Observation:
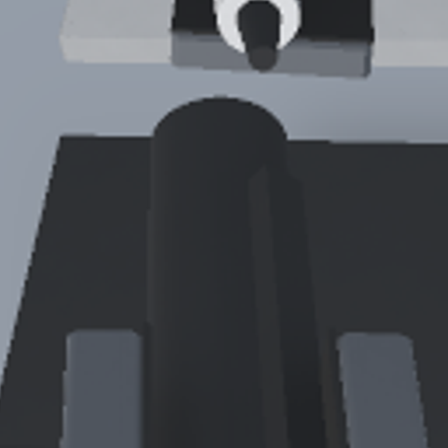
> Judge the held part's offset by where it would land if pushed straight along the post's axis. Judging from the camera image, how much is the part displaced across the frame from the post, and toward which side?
5 mm toward the left
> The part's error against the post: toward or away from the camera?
Away
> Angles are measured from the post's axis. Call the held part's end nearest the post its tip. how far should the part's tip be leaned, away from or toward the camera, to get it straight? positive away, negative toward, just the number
+12°
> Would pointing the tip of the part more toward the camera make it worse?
Yes
